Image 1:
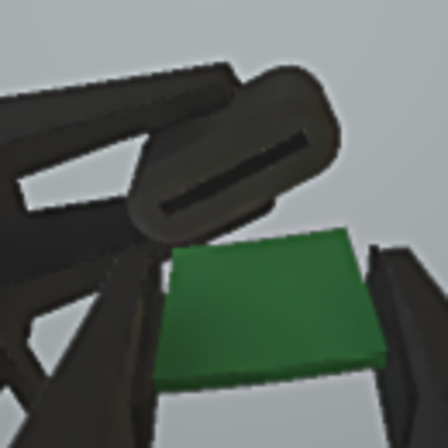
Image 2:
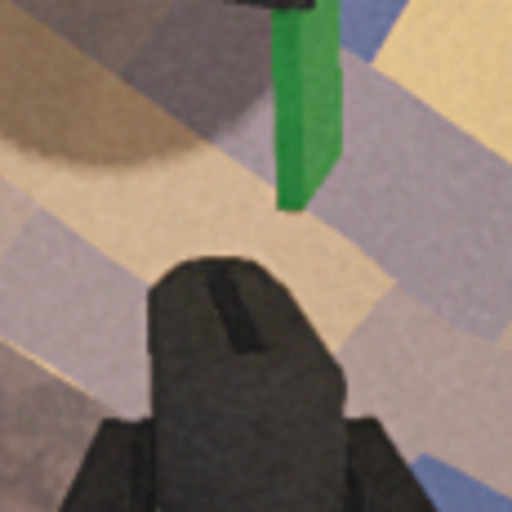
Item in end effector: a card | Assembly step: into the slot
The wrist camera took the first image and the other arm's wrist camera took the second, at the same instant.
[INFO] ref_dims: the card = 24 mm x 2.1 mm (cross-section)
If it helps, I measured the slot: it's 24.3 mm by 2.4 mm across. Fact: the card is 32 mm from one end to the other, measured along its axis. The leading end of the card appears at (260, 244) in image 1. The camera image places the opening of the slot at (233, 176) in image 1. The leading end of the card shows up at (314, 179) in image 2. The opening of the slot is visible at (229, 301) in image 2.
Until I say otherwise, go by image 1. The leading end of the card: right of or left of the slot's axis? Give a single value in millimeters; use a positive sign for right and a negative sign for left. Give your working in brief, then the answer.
Leading end at (260, 244), slot at (233, 176)
Gap along the axis ≈ 10.1 mm
Pushed straight in, it lands at (258, 215)
Its miss has a component of 22.0 px right
Scale that way ≈ 6.75 px/mm
Offset = 22.0 / 6.75 = 3.3 mm
So: +3.3
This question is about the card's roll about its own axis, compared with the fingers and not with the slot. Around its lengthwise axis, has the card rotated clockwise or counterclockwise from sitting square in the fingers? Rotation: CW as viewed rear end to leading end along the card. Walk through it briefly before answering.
Across its leading end, its midline runs from (174, 254) to (346, 232)
Square in the fingers, that would run from (173, 245) to (347, 241)
So it's rolled about 7° counterclockwise
So: counterclockwise
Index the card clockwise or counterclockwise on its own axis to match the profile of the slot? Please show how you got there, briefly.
Across its leading end, its midline runs from (174, 254) to (346, 232)
Matched to the slot, that would run from (185, 280) to (338, 205)
So it's rolled about 21° clockwise
So: counterclockwise
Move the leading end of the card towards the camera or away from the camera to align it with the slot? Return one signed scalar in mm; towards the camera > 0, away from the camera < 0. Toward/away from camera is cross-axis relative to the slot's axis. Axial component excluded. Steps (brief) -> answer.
Image 1: leading end at (260, 244), slot at (233, 176)
Image 2: leading end at (314, 179), slot at (229, 301)
Let g be the gap along the axis, d the offset away from image 1's camera, and s the offset to the right in image 1
s ≈ 3.3 mm
In image 1 it looks 9.7 mm out along the axis: 0.37 g + 0.93 d - 0.04 s = 9.7
In image 2 it looks 9.9 mm out along the axis: 0.95 g - 0.09 d + 0.29 s = 9.9
Solving: g = 10.0 mm, d = 6.6 mm
So: +6.6
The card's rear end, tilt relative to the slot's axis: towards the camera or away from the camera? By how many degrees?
1 degree towards
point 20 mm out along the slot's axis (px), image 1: (234, 234)
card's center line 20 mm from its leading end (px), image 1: (266, 318)
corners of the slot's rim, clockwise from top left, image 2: (199, 264), (224, 262), (268, 350), (236, 353)
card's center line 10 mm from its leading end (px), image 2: (311, 59)
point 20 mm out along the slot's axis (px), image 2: (225, 63)
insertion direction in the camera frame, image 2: [0.02, 1.00, 0.06]
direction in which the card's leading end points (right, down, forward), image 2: [0.04, 1.00, 0.06]
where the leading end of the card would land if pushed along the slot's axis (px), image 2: (314, 295)
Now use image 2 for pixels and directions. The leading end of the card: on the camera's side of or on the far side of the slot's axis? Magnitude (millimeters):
1.4 mm to the far side
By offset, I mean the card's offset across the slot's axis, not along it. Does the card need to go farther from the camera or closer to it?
Closer to the camera, by 1.4 mm.
